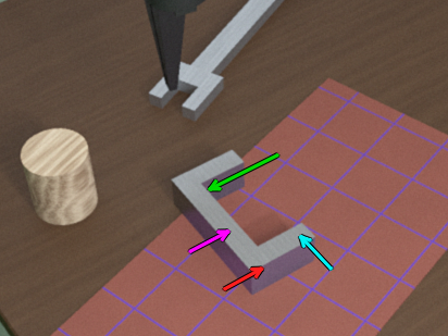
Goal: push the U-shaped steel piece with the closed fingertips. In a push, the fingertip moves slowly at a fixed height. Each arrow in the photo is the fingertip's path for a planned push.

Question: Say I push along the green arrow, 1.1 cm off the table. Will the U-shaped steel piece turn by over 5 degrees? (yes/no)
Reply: yes
